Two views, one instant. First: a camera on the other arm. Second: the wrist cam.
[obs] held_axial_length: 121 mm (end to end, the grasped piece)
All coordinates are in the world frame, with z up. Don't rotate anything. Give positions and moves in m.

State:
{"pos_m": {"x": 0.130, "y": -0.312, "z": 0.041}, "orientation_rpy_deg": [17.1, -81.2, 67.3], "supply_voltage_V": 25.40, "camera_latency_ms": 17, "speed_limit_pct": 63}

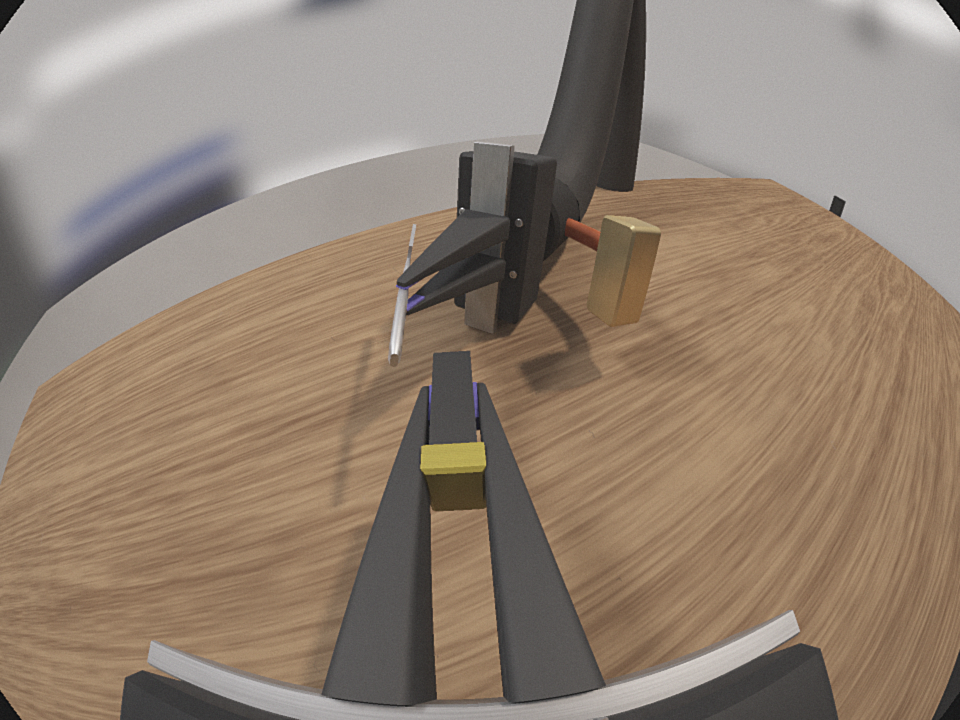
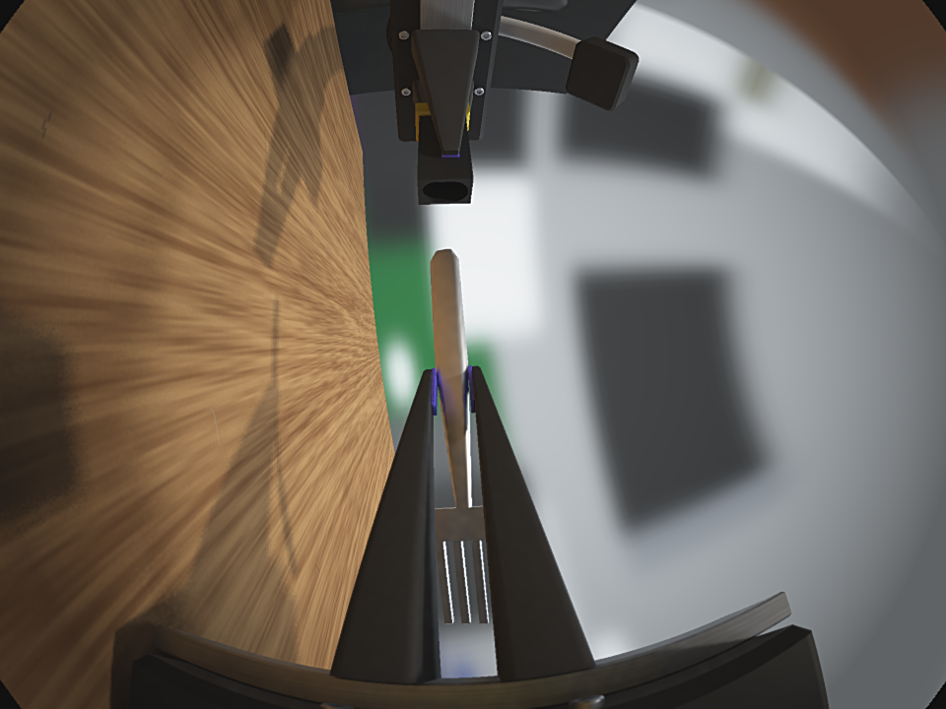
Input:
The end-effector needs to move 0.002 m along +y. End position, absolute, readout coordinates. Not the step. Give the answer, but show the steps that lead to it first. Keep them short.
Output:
Now at {"x": 0.130, "y": -0.312, "z": 0.041}
Move by {"x": 0.000, "y": 0.002, "z": 0.000}
x: 0.130 + 0.000 = 0.130
y: -0.312 + 0.002 = -0.310
z: 0.041 + 0.000 = 0.041
So: {"x": 0.130, "y": -0.310, "z": 0.041}
